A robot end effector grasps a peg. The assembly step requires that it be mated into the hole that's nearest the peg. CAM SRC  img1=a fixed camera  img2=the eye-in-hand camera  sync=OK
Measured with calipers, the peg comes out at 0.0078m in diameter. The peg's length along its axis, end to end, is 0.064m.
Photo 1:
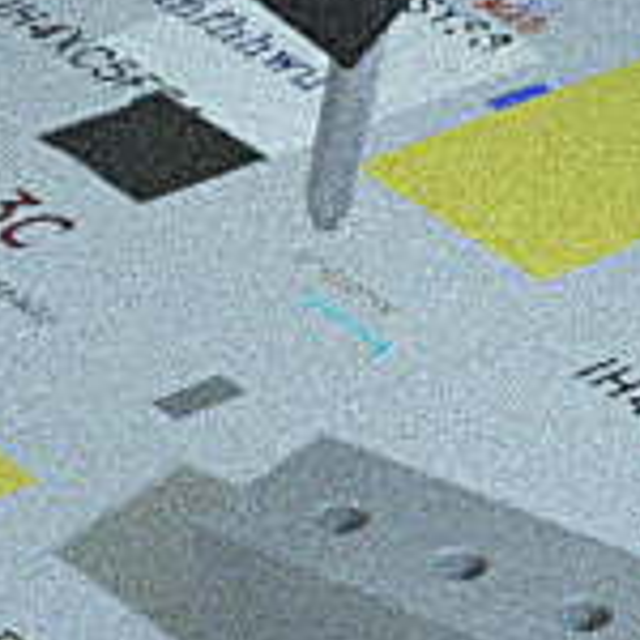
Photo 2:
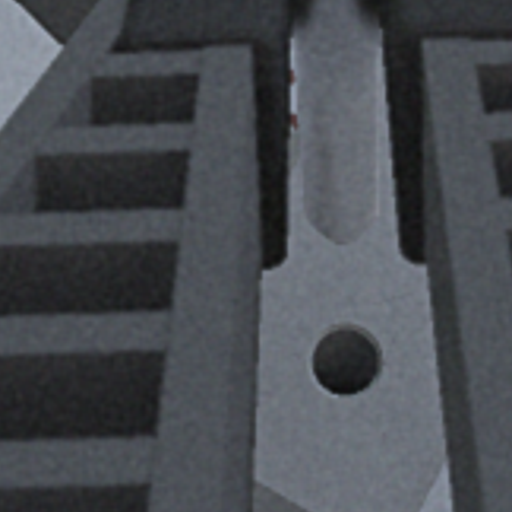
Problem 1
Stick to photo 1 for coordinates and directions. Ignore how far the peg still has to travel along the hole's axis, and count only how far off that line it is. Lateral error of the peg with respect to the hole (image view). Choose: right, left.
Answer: Left

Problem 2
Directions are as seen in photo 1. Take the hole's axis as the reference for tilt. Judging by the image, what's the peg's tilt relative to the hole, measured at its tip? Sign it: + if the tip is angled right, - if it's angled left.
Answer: -11°

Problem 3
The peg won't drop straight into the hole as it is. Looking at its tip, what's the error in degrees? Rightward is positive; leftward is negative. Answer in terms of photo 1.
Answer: -11°

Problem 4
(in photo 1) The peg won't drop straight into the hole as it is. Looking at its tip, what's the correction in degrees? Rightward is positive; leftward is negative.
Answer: +11°
